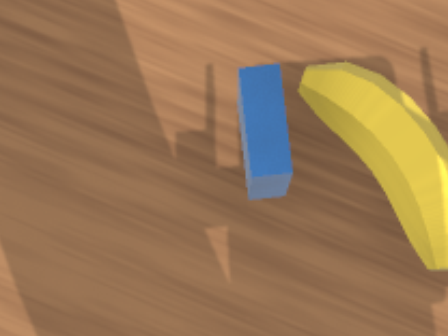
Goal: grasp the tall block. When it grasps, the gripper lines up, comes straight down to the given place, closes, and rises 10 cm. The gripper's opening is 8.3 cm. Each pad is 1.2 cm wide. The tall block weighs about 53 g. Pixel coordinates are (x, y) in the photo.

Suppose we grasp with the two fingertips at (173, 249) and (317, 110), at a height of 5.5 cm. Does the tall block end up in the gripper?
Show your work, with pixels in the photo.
Way in: clear.
The fingers overlap it by 2.4 cm from their tips.
They only catch its edge, so the first finger pushes it aside.
Answer: No
